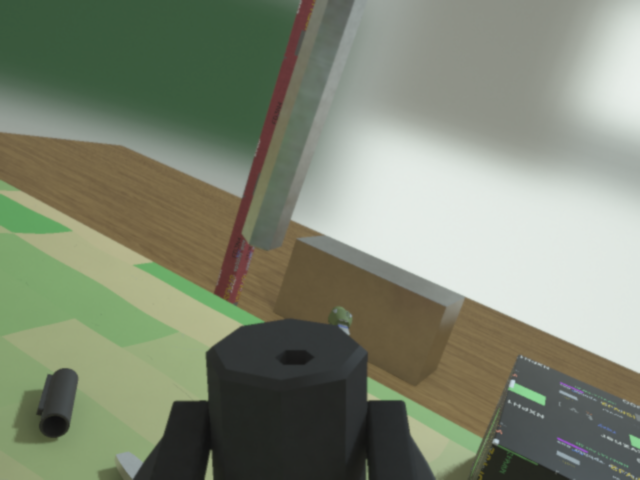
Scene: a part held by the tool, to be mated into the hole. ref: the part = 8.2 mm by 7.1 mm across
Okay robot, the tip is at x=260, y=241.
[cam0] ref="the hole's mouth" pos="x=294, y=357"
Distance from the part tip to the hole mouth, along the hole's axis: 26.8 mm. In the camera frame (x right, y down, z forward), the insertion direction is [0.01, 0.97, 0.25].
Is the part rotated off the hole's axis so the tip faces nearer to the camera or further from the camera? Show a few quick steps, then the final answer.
If it were straight, the part would be seen about 76° from end-on
It's seen about 65° from end-on
Its tail end leans 76 - 65 = 11° nearer to the camera, so its tip points further from the camera
Final answer: further

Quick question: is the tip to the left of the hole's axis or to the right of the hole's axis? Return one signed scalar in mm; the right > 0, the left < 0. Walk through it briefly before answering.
Tip at x=260, y=241, hole at x=294, y=357
Gap along the axis ≈ 26.8 mm
Pushed straight in, it lands at x=265, y=366
Its miss has a component of 29.9 px to the left
Scale that way ≈ 4.73 px/mm
Offset = 29.9 / 4.73 = 6.3 mm
Final answer: -6.3

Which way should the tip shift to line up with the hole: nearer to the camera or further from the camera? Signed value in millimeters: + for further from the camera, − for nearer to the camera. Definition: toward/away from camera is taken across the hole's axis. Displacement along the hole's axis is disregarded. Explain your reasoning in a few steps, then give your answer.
Tip at x=260, y=241, hole at x=294, y=357
Gap along the axis ≈ 26.8 mm
Pushed straight in, it lands at x=265, y=366
Its miss has a component of 7.8 px nearer to the camera
Scale that way ≈ 2.06 px/mm
Offset = 7.8 / 2.06 = 3.8 mm
Final answer: 3.8

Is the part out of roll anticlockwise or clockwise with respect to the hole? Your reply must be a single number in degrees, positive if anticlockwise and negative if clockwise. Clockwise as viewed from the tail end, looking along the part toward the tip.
-1

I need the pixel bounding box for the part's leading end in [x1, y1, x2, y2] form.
[244, 233, 276, 250]

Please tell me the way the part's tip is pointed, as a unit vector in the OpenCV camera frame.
[-0.32, 0.86, 0.39]

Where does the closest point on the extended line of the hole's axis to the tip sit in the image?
x=292, y=236
